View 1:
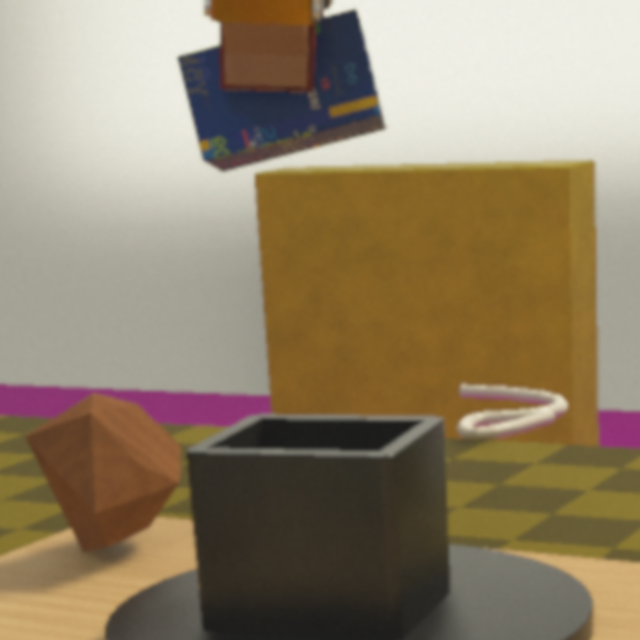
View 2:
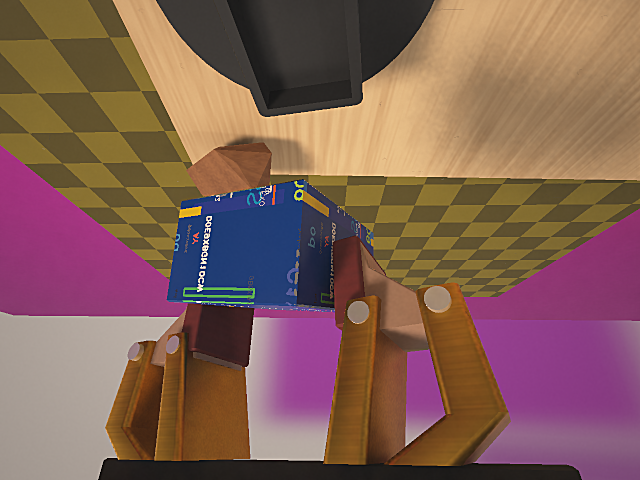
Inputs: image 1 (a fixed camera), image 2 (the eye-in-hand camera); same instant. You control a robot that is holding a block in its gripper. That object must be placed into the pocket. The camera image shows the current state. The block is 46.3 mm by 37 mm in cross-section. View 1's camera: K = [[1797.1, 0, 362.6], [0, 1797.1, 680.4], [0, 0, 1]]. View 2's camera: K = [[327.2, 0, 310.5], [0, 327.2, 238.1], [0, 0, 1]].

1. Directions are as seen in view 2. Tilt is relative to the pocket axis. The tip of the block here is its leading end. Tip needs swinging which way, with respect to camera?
Away from the camera.
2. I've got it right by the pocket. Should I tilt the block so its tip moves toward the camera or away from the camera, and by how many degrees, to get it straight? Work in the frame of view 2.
Tip away from the camera, 13.5°
